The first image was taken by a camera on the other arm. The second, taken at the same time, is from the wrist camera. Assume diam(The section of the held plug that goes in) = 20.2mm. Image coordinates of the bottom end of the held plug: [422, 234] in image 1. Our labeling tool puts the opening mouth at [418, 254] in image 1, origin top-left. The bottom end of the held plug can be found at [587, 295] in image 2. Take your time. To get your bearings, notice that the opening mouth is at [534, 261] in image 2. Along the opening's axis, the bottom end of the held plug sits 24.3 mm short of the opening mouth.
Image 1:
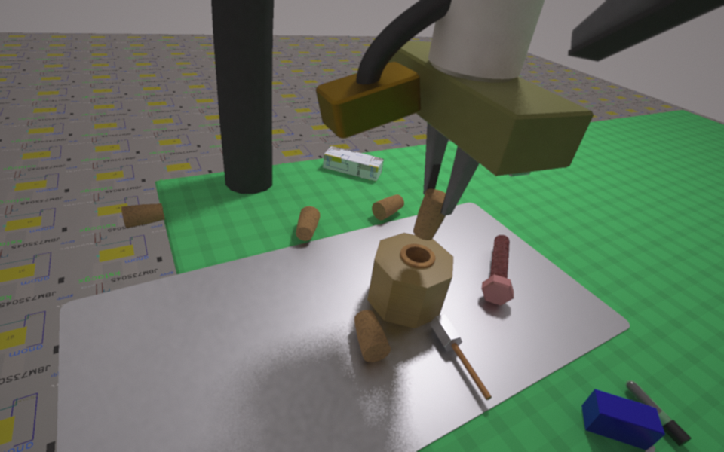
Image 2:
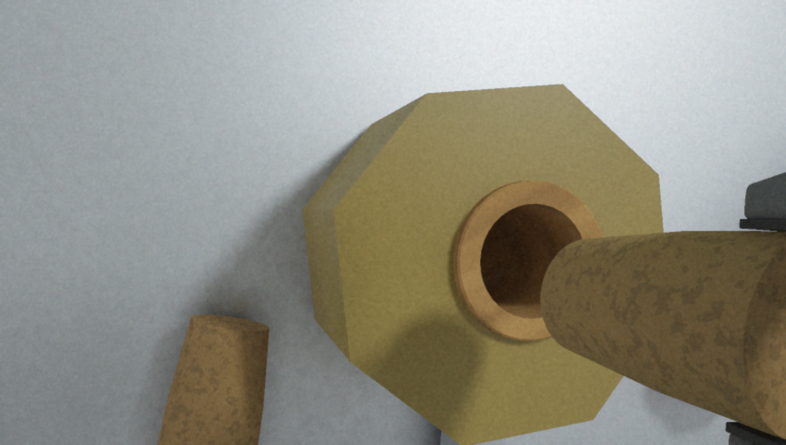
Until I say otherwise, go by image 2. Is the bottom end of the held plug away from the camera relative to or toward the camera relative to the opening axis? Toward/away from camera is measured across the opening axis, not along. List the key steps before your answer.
Image 2: tip at [587, 295], opening at [534, 261]
Image 1: tip at [422, 234], opening at [418, 254]
Let g be the gap along the axis, d the offset away from image 2's camera, and s the offset downward in image 2
s ≈ 3.7 mm
In image 2 it looks 8.3 mm out along the axis: 0.43 g + 0.9 d - 0.03 s = 8.3
In image 1 it looks 16.4 mm out along the axis: 0.79 g + 0.31 d - 0.54 s = 16.4
Solving: g = 24.1 mm, d = -2.2 mm
Final answer: Toward
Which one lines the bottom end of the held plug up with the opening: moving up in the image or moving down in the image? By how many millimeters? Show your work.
Tip at [587, 295], opening at [534, 261]
Gap along the axis ≈ 24.3 mm
Pushed straight in, it lands at [518, 279]
Its miss has a component of 20.8 px down in the image
Scale that way ≈ 5.57 px/mm
Offset = 20.8 / 5.57 = 3.7 mm
Final answer: Up, 3.7 mm
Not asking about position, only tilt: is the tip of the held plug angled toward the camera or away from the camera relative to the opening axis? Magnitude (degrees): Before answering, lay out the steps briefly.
If it were straight, the held plug would be seen about 30° from end-on
It's seen about 41° from end-on
Its tail end leans 41 - 30 = 11° away from the camera, so its tip points toward the camera
Final answer: Toward, 11 degrees
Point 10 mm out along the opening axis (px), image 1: [420, 245]
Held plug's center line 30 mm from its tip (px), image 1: [437, 201]
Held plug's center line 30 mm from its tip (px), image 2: [775, 330]
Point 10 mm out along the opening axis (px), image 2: [560, 265]
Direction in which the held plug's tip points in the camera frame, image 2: [-0.43, -0.03, 0.90]
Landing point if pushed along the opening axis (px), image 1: [416, 257]
